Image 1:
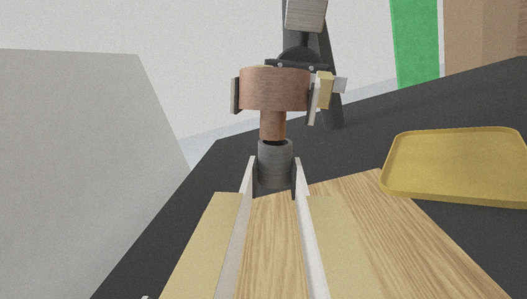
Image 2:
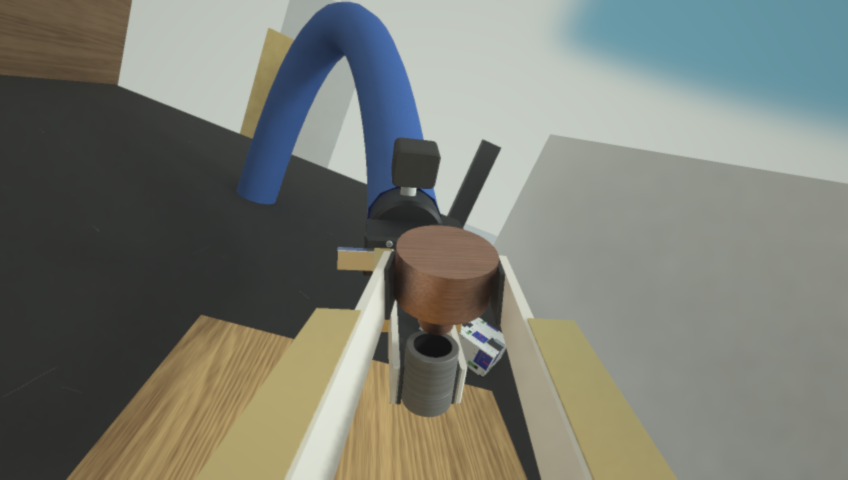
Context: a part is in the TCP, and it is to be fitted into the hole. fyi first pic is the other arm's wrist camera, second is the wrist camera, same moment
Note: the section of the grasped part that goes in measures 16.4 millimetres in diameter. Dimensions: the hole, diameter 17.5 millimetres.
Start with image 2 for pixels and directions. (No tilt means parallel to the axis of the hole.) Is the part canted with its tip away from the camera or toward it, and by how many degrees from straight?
Tip away from the camera, 8°
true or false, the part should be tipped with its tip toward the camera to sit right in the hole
true
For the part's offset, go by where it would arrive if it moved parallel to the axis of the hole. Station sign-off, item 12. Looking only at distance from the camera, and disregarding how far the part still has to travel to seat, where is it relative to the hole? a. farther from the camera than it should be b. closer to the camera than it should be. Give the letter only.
a
